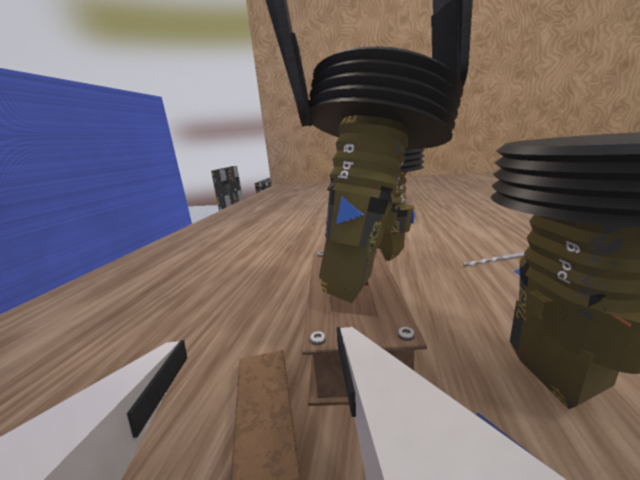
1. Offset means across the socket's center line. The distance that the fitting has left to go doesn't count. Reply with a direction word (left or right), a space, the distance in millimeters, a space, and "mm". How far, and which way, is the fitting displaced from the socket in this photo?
left 3.8 mm

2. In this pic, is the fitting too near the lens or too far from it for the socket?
Too near

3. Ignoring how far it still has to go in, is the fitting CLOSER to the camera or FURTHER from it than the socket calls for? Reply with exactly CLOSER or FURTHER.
CLOSER

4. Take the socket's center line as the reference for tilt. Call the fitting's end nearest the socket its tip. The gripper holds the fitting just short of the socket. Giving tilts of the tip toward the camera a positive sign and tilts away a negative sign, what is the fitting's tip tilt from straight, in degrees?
+12.9°

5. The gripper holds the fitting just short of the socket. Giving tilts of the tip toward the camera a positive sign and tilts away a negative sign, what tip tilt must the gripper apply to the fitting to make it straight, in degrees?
-12.9°

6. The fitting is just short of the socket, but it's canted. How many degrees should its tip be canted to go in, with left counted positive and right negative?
-14.7°

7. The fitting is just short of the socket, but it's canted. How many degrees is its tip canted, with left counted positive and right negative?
+14.7°

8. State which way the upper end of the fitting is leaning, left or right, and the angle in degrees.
Right, 14.7 degrees
